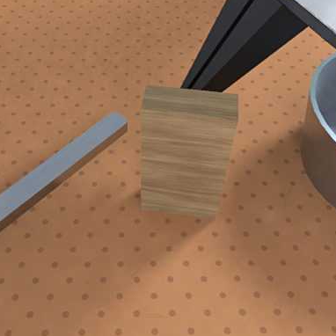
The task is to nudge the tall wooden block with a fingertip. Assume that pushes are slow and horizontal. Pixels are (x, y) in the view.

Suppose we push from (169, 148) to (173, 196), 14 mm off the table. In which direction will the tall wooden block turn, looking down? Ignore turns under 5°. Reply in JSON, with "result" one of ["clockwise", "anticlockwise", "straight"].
{"result": "anticlockwise"}
